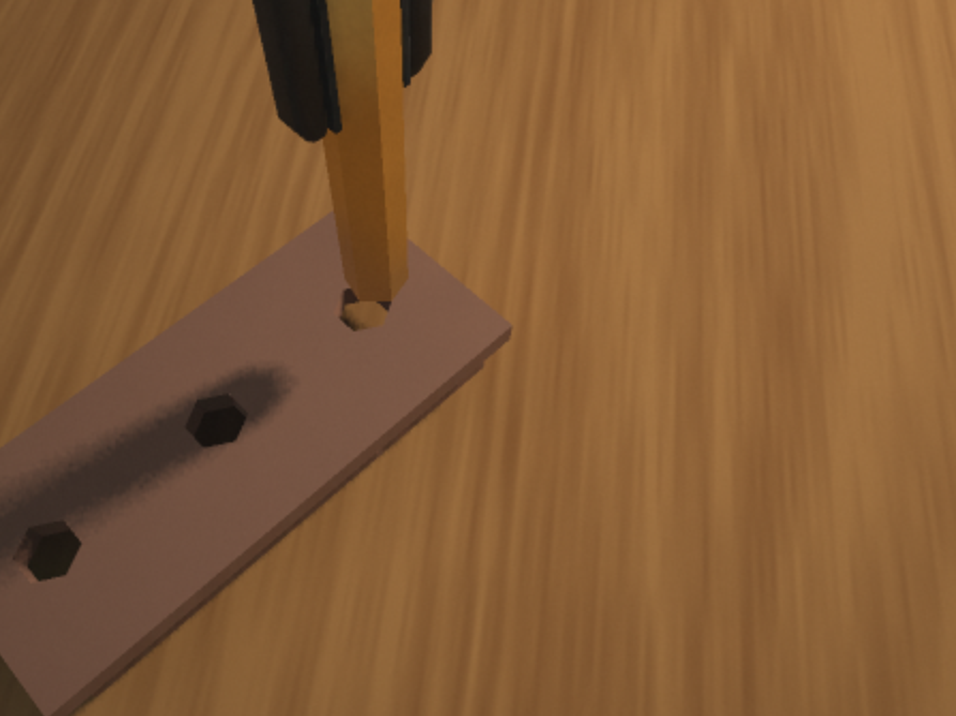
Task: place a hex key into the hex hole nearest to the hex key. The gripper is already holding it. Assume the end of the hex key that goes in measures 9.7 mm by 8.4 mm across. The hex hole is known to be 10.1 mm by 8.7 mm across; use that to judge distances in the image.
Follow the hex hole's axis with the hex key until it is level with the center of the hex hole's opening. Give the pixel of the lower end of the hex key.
(380, 323)
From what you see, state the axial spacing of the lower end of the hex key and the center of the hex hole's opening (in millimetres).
11.1 mm
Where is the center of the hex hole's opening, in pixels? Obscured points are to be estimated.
(362, 307)
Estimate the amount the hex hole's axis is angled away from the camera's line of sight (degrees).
37°
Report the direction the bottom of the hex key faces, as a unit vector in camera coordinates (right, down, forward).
[0.00, 0.38, 0.93]
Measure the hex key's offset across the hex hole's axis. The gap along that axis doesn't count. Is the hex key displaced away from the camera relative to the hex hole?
No
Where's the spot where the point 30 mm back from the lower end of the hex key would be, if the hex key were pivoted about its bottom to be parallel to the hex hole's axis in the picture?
(360, 109)
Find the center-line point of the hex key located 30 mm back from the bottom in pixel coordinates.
(360, 109)
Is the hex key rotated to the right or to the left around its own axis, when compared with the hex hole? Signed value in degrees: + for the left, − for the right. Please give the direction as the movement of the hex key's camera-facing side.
14
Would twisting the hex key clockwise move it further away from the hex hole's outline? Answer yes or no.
Yes
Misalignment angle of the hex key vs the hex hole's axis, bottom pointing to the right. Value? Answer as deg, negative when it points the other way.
0
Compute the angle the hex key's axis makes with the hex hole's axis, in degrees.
0°
